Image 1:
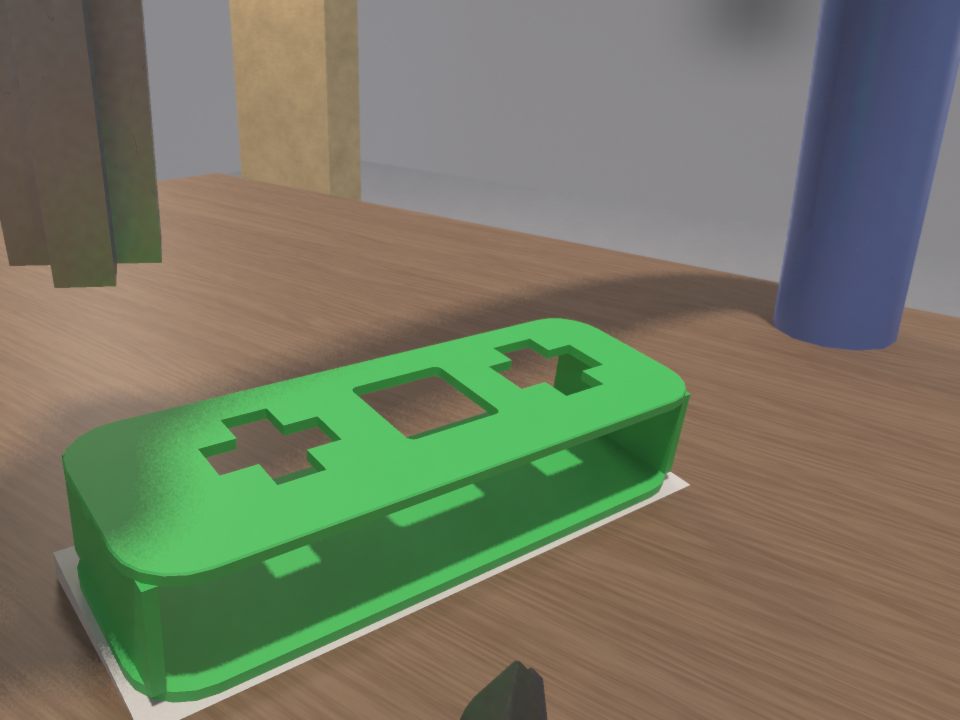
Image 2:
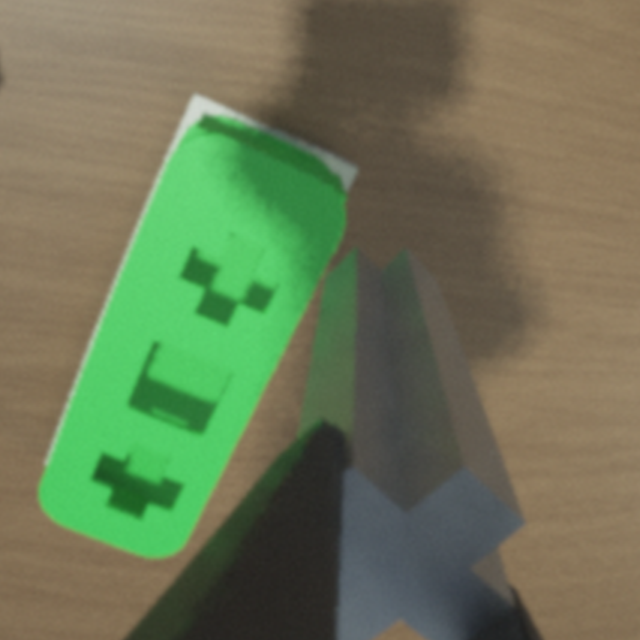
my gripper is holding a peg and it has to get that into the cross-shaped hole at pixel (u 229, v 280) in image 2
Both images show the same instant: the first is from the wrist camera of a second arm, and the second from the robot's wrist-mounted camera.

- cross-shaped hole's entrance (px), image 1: [271, 444]
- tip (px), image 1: [89, 250]
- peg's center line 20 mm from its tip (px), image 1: [77, 164]
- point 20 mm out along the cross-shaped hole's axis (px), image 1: [271, 367]
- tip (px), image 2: [380, 300]
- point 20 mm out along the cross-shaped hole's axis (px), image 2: [225, 306]
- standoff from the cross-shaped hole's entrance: 38.6 mm
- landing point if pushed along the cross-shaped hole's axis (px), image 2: [363, 251]
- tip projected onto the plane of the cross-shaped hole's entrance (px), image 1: [105, 403]
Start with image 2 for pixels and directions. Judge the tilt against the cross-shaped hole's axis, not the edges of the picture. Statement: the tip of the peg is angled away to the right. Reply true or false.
true
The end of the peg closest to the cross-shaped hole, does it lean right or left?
It leans right.
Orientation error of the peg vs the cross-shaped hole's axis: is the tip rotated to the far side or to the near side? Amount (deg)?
far side, 8°
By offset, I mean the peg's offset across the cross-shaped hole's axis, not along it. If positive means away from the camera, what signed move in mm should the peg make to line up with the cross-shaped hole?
+5.7 mm
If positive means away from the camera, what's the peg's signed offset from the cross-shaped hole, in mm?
-5.7 mm
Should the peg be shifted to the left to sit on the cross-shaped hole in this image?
Yes
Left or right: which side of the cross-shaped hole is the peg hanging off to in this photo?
right
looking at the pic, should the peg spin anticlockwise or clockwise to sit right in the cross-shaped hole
anticlockwise
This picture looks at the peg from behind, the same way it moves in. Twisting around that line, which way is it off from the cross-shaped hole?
Clockwise.
